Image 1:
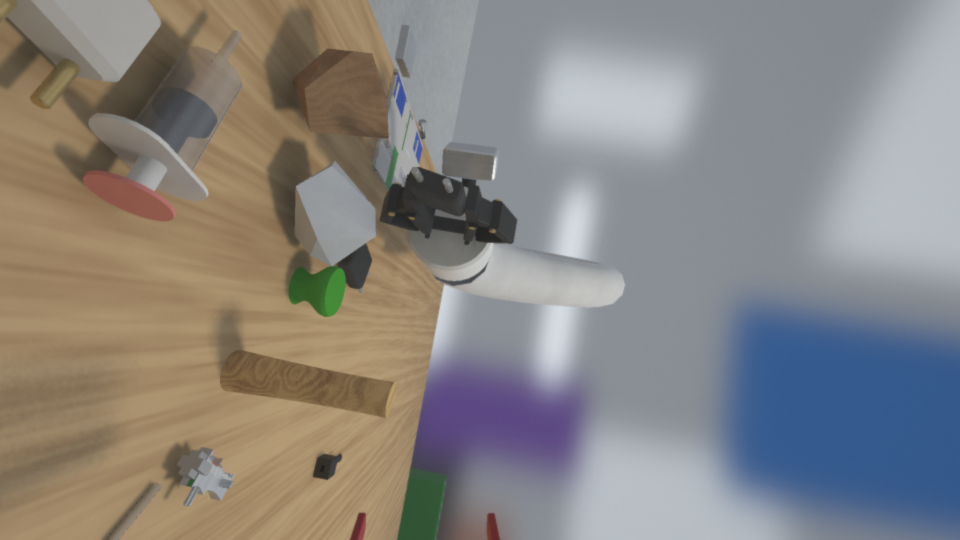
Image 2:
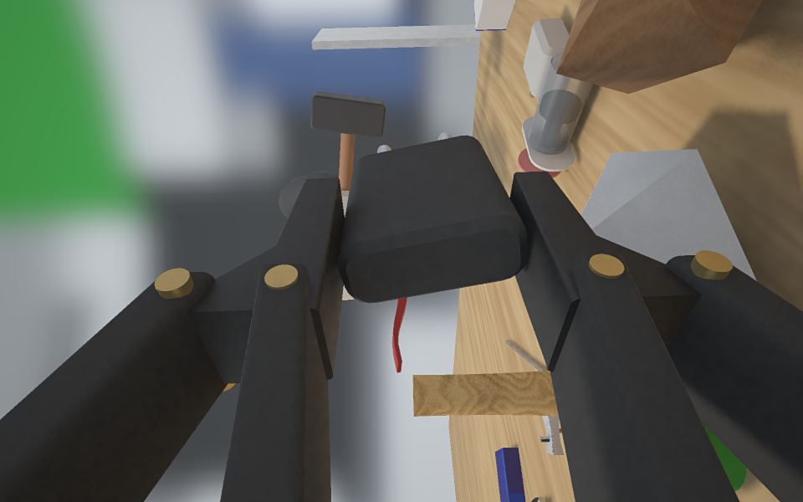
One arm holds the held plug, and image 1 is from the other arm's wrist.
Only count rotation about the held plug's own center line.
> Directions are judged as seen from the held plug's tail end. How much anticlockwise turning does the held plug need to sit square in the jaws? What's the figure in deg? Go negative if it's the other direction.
-10
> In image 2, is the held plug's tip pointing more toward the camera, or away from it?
away
